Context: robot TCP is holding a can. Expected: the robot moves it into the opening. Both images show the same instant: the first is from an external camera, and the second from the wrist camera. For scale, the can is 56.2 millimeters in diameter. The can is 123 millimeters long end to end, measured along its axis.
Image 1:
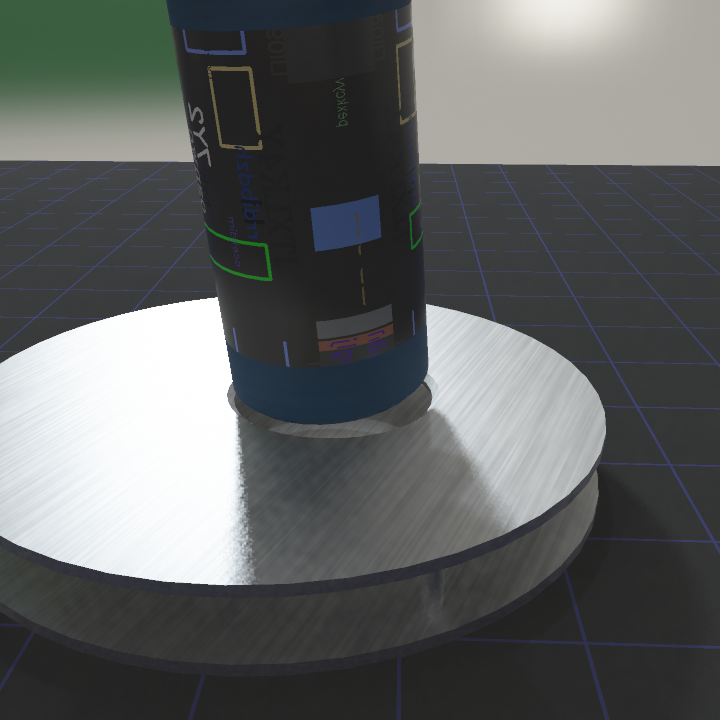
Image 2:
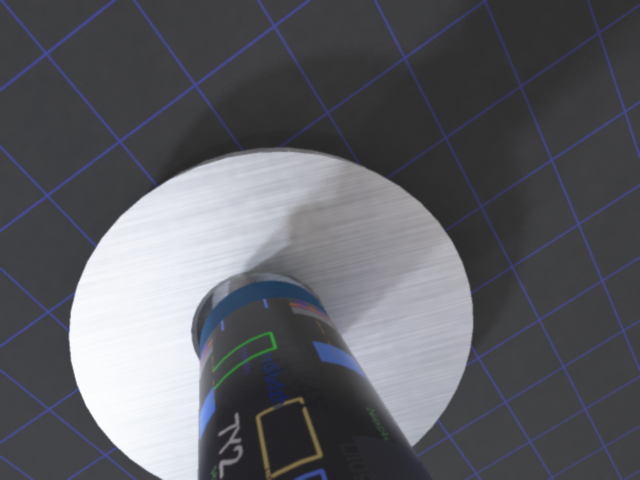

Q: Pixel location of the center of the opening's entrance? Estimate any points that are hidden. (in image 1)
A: (333, 389)

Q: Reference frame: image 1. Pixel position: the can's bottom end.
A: (331, 374)

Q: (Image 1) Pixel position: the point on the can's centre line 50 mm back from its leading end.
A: (312, 208)

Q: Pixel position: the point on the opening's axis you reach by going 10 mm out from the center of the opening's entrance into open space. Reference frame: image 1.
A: (333, 357)

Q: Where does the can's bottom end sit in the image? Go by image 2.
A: (266, 338)

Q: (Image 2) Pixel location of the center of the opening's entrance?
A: (261, 333)

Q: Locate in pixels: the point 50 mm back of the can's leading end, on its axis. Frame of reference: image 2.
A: (290, 419)

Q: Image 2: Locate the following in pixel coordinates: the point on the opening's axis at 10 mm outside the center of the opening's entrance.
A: (261, 345)

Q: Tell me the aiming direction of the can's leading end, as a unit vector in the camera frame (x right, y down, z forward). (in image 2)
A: [-0.25, -0.30, 0.92]

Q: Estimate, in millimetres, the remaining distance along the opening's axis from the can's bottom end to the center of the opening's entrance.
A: 6 mm

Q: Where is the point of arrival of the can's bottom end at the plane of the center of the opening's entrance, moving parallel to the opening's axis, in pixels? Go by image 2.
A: (266, 331)

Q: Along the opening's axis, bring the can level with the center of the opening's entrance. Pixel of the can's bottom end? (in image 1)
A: (331, 392)

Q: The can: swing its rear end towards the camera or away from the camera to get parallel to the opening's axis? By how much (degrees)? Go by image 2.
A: away, 1 degree

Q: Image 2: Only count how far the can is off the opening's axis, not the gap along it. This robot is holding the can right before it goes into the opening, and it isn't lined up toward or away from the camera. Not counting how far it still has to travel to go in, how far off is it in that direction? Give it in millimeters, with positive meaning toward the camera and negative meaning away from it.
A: +1 mm

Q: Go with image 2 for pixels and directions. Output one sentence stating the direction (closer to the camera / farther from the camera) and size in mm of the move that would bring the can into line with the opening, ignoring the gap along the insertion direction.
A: Move it 1 mm farther from the camera.

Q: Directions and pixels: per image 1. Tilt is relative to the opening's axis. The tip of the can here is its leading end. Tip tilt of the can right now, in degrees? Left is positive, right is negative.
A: -5°

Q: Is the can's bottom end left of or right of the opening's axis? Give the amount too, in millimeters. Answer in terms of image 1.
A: left, 1 mm

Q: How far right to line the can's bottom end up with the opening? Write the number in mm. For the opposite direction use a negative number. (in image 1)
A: 1
